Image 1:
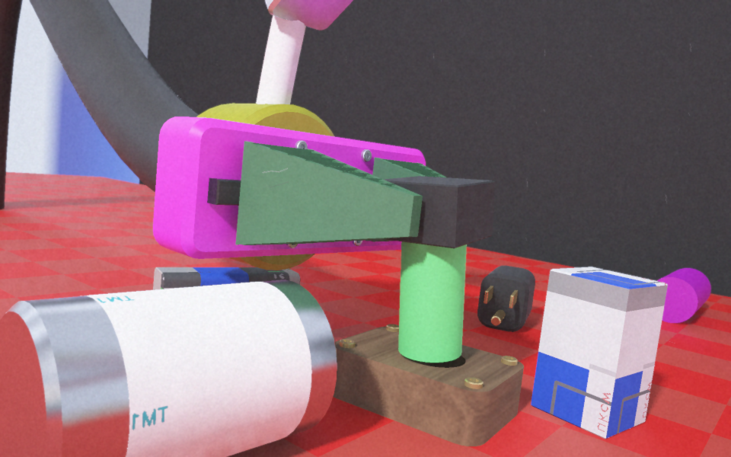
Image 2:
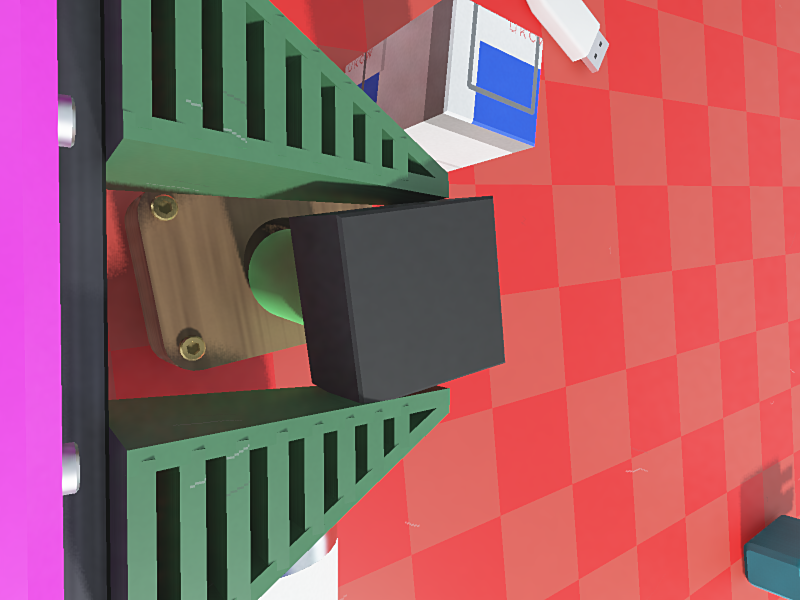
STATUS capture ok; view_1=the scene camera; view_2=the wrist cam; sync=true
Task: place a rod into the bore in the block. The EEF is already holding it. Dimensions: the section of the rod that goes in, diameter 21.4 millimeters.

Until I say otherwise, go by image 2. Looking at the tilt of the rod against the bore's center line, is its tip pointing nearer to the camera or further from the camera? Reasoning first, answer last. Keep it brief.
If it were straight, the rod would be seen about 24° from end-on
It's seen about 22° from end-on
Its rear end leans 24 - 22 = 2° nearer to the camera, so its tip points further from the camera
Final answer: further
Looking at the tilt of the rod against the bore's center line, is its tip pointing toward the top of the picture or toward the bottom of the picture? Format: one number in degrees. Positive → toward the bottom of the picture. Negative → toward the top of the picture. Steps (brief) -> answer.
Tip at (292, 273)
50 mm back along its center line: (404, 292)
If it were straight, that would be at (412, 264)
The difference has a component of 27.4 px toward the bottom of the picture
At about 5.95 px/mm, that's 27.4 / 5.95 = 4.6 mm
Its rear end leans asin(4.6 / 50) = 5° that way, so its tip points toward the top of the picture
Final answer: -5
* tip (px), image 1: (429, 350)
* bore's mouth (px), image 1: (433, 356)
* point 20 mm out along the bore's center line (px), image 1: (440, 299)
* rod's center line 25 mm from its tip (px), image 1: (432, 278)
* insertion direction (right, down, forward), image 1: [-0.11, 0.99, 0.11]
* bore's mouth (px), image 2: (287, 262)
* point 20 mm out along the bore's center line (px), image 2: (324, 258)
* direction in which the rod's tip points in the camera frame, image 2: [-0.53, -0.10, 0.84]
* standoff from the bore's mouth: 2.6 mm
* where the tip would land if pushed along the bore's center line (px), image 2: (287, 274)
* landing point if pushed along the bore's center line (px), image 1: (428, 357)
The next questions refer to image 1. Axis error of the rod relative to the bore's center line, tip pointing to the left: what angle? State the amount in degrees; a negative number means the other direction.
-5
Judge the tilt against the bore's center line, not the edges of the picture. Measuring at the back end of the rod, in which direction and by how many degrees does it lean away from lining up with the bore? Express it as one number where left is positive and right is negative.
+5°
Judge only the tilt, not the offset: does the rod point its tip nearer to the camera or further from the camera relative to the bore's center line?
further
